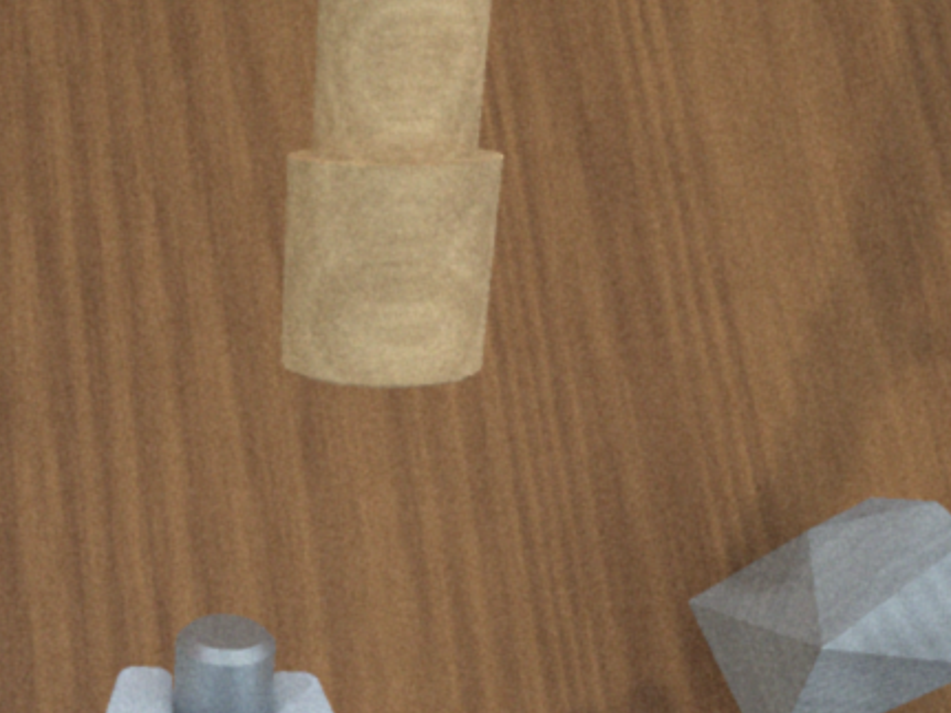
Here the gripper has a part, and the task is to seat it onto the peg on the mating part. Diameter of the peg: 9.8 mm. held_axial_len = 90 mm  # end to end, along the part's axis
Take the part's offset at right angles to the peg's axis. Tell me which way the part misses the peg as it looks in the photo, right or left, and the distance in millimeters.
Right, 11.8 millimeters

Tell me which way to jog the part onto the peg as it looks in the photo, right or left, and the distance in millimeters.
Left, 11.8 millimeters

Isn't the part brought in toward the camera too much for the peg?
Yes

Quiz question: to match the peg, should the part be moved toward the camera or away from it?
Away from it

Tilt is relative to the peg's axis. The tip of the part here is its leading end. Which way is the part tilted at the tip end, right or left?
Right
